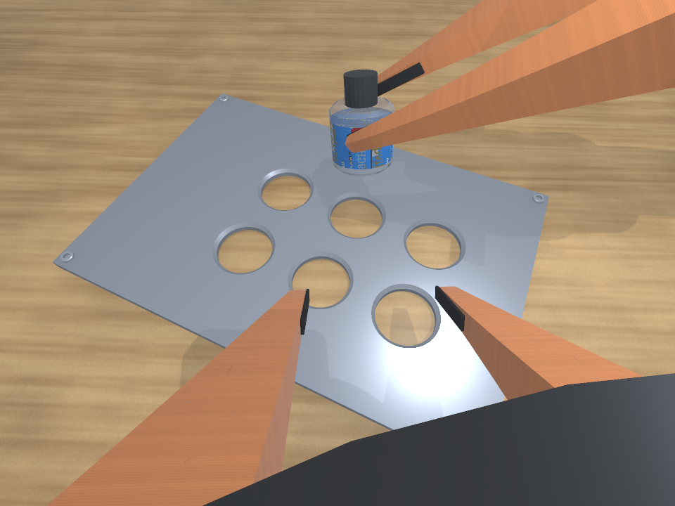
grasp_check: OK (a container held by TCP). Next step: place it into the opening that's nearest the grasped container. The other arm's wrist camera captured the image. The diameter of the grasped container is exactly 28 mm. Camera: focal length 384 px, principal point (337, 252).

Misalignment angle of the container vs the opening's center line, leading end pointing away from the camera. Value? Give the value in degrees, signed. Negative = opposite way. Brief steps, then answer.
If it were straight, the container would be seen about 45° from end-on
It's seen about 65° from end-on
Its top leans 65 - 45 = 20° away from the camera, so its leading end points toward the camera
Final answer: -20
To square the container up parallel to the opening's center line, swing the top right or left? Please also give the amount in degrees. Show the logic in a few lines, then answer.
Leading end at (362, 164)
30 mm back along its center line: (361, 99)
If it were straight, that would be at (366, 111)
The difference has a component of 6.7 px left
At about 2.4 px/mm, that's 6.7 / 2.4 = 2.8 mm
Its top leans asin(2.8 / 30) = 5° that way, so its leading end points right
Final answer: right, 5°
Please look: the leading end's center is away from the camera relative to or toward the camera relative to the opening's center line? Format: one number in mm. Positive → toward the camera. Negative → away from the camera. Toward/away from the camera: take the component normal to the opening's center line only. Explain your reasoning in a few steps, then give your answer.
Leading end at (362, 164), opening at (356, 214)
Gap along the axis ≈ 38.4 mm
Pushed straight in, it lands at (358, 214)
Its miss has a component of 0.2 px toward the camera
Scale that way ≈ 1.42 px/mm
Offset = 0.2 / 1.42 = 0.1 mm
Final answer: 0.1
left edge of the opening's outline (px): (330, 212)
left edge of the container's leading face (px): (337, 165)
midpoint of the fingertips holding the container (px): (357, 117)
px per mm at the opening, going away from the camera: 1.4
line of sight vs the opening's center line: 38°
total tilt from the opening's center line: 21°
